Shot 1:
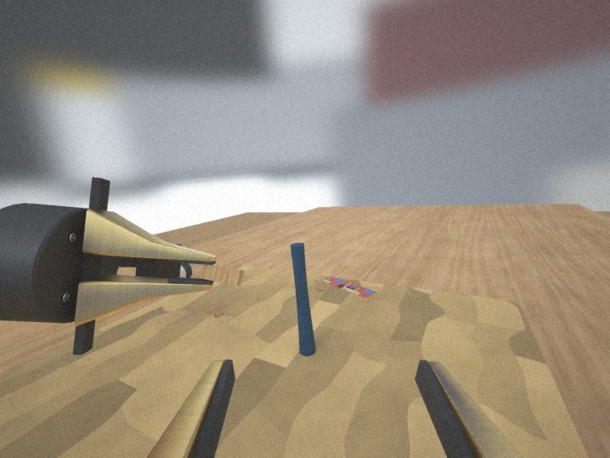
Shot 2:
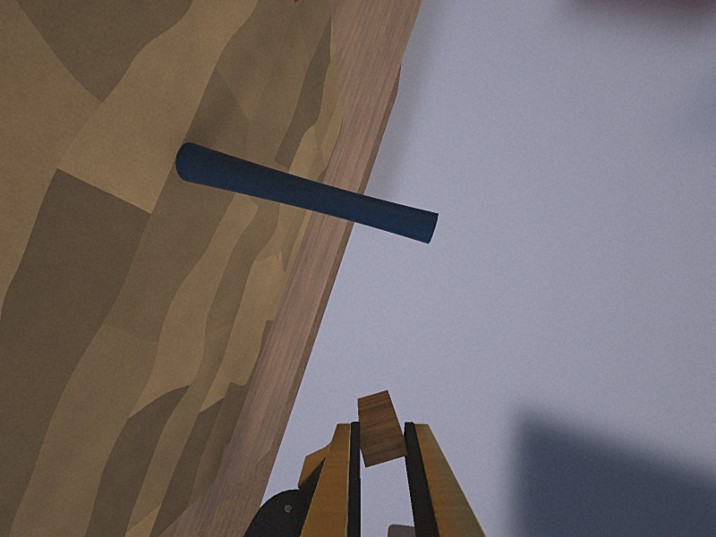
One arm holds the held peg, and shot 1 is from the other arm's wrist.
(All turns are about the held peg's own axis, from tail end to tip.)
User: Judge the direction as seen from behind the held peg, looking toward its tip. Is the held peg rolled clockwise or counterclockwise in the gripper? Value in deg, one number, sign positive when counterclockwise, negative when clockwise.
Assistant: 15.5
